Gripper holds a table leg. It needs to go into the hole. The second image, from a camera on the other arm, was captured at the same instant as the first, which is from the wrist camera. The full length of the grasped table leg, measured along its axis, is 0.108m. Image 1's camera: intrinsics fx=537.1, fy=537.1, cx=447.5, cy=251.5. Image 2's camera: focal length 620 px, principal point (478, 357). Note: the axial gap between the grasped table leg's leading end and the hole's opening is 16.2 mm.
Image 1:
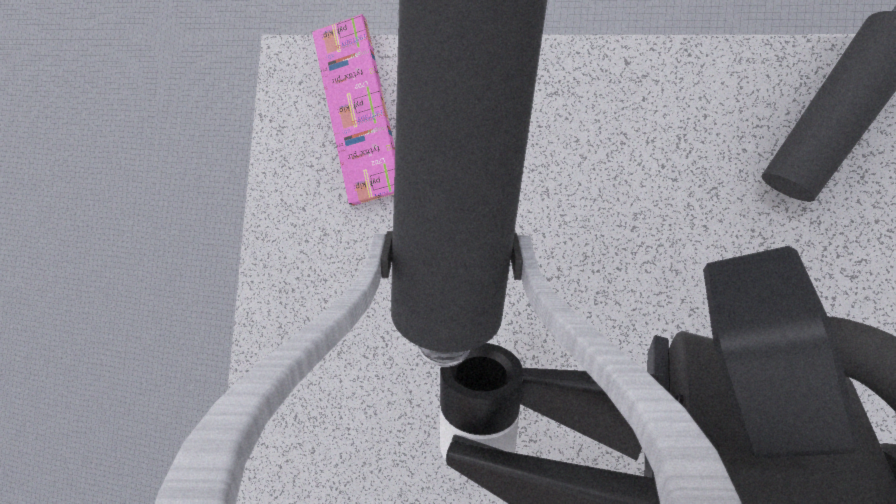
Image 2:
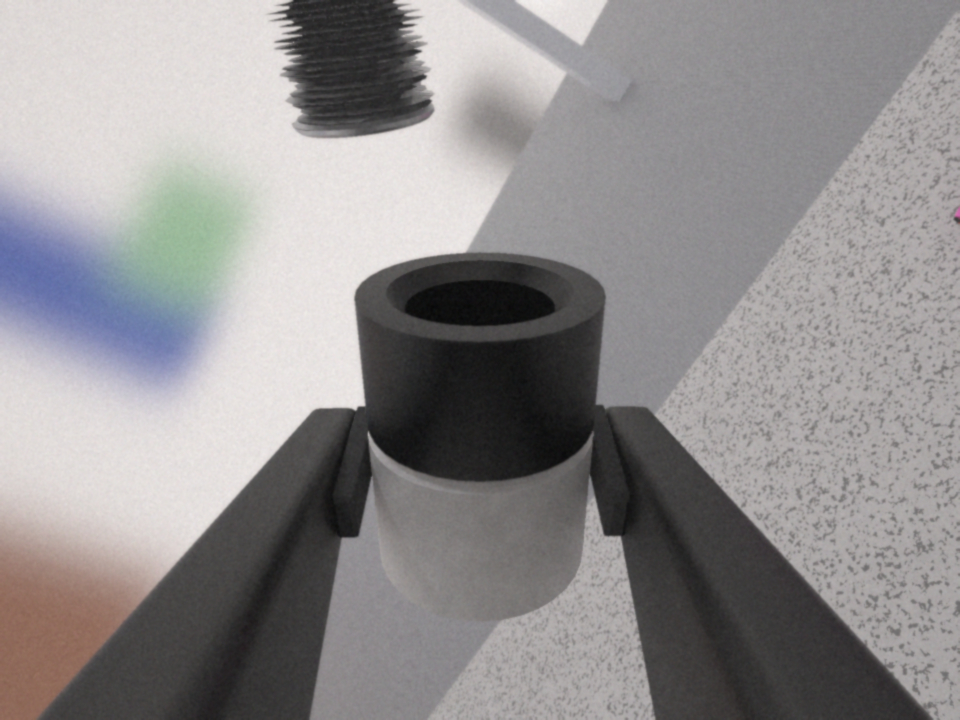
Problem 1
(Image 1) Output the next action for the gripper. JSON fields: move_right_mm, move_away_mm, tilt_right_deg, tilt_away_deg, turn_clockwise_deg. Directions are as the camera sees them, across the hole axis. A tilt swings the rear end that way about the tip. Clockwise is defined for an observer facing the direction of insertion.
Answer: {"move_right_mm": 11.9, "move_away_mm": 9.4, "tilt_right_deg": -3, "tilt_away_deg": 7, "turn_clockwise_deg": 0}

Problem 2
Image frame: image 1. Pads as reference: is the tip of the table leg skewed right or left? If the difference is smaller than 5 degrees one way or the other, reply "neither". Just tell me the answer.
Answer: neither
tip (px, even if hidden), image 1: (443, 347)
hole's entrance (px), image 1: (481, 368)
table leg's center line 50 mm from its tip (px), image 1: (455, 202)
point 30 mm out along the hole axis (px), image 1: (485, 292)
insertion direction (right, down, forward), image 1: [-0.01, 0.87, 0.50]
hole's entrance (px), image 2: (479, 288)
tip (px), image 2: (366, 122)
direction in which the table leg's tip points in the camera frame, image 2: [0.10, 0.85, 0.52]
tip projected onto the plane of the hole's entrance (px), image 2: (377, 264)
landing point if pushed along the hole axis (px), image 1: (443, 388)

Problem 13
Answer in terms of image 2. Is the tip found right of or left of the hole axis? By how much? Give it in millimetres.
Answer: left, 11.5 mm

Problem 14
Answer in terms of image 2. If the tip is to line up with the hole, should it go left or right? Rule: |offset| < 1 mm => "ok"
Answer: right
